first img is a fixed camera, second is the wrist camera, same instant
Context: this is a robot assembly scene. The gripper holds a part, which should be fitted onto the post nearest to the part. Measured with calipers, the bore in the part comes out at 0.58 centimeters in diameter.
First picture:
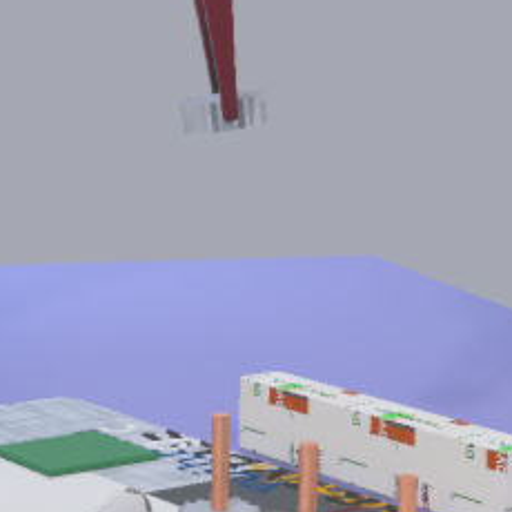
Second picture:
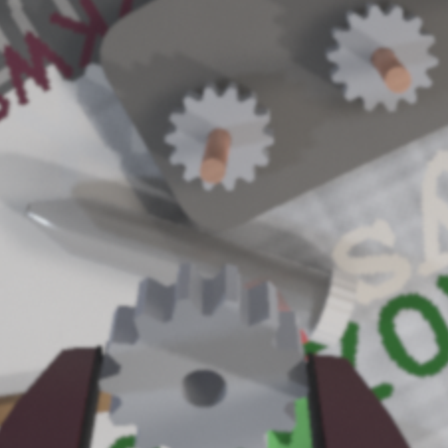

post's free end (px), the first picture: [220, 414]
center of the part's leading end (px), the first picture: [226, 126]
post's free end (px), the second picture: [212, 171]
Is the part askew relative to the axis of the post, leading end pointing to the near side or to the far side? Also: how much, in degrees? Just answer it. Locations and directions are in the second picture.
near side, 8 deg
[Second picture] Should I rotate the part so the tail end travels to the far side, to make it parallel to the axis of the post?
no
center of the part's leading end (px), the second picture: [205, 348]
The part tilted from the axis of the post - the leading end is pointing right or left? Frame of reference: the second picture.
left
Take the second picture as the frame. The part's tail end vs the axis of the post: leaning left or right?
right
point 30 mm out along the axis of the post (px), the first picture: [222, 319]
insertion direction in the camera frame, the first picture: [-0.01, 1.00, 0.09]
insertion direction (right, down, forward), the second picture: [-0.02, -0.50, 0.87]
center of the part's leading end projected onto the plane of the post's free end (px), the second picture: [229, 172]
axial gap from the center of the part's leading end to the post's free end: 90 mm
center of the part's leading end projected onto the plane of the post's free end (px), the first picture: [221, 417]
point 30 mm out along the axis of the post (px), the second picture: [204, 212]
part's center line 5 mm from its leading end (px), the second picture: [204, 370]
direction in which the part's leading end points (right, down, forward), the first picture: [0.13, 0.98, 0.14]
